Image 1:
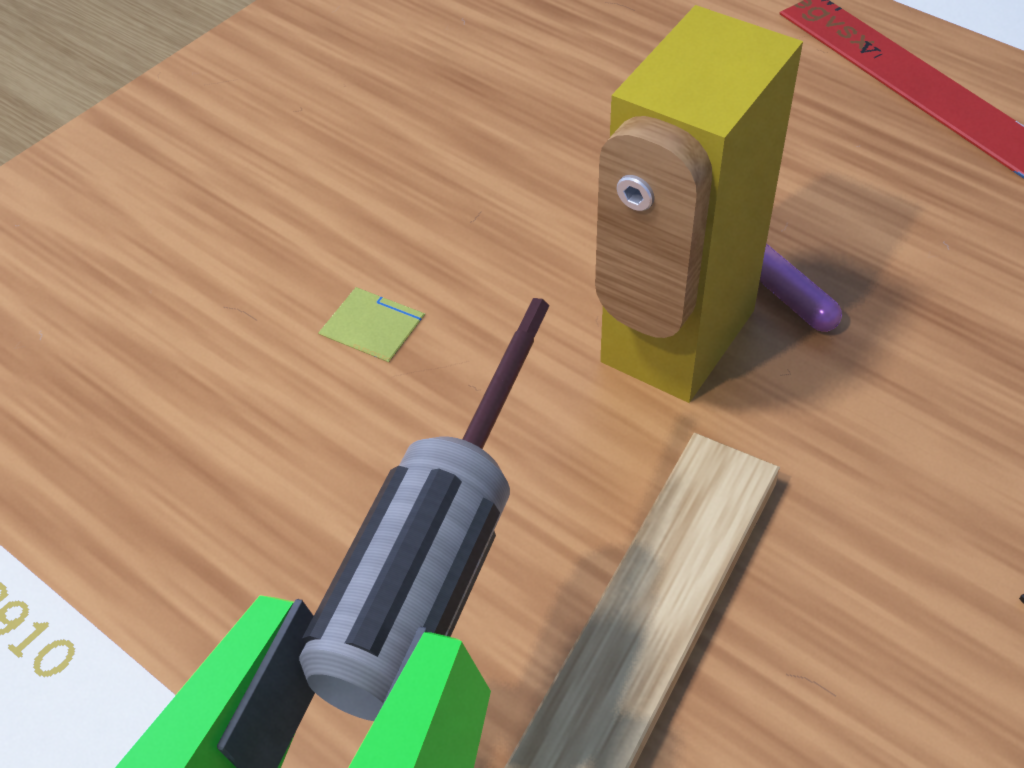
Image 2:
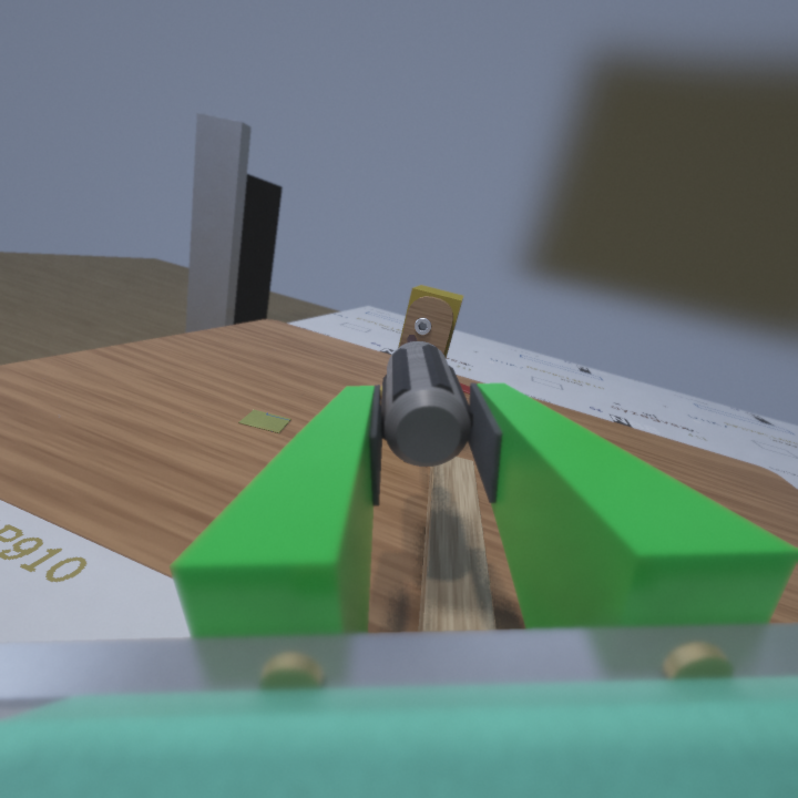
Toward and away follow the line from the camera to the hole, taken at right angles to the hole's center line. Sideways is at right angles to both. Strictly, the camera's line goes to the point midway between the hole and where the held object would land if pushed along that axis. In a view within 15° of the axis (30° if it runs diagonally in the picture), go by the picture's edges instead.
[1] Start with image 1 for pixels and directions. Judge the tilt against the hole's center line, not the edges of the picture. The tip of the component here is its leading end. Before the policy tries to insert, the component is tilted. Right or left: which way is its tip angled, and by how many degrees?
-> Left, 11 degrees
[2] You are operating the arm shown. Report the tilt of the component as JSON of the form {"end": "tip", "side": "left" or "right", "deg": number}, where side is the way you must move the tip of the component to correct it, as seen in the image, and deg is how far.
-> {"end": "tip", "side": "right", "deg": 11}
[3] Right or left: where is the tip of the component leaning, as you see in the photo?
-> left
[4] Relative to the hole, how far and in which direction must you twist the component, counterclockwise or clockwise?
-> Twist it 14° clockwise.
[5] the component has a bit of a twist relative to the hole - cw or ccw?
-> ccw
